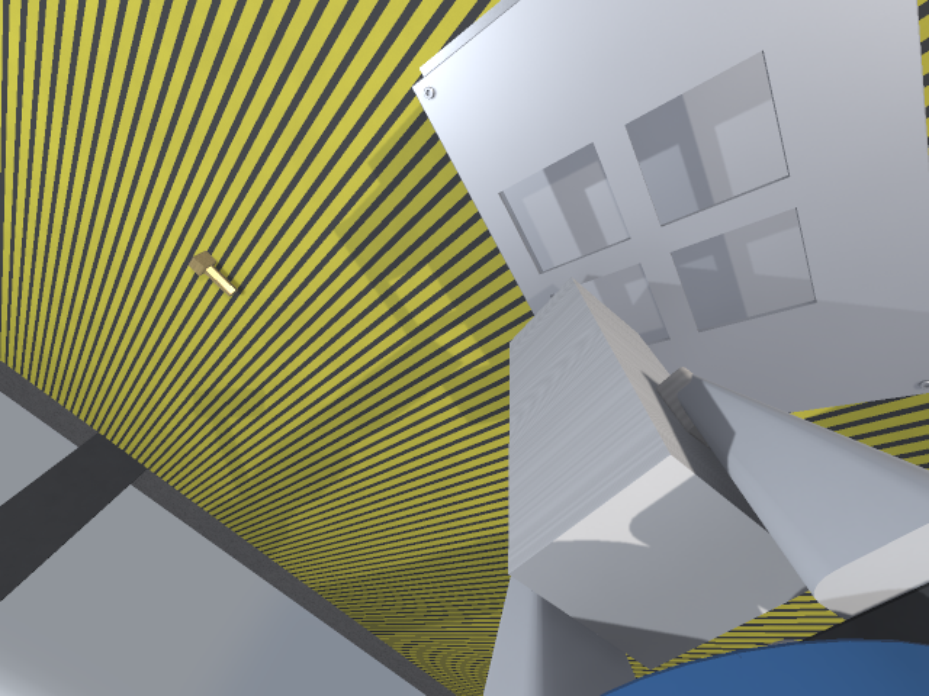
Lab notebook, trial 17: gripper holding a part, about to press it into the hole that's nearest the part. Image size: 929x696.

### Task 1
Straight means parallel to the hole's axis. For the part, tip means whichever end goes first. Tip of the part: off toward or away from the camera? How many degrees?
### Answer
Away, 13°
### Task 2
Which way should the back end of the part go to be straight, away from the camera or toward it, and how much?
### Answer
Away from the camera, 13 degrees.
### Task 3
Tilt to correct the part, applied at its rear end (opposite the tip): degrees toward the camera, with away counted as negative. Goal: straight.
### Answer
-13°
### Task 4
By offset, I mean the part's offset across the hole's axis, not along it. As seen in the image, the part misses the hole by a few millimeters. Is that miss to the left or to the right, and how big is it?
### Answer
To the left, 15 mm
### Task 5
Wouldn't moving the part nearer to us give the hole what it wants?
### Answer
Yes
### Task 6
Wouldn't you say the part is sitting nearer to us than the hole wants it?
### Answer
No
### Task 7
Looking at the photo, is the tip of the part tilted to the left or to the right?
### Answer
To the left.
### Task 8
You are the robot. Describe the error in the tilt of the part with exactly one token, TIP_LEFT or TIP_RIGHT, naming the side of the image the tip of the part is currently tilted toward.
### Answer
TIP_LEFT
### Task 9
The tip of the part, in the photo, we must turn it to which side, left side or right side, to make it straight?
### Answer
right
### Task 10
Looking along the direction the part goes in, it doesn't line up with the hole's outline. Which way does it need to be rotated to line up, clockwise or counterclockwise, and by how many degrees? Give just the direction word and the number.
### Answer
clockwise 23
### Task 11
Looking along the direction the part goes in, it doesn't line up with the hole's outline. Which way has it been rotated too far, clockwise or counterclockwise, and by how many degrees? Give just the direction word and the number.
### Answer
counterclockwise 23
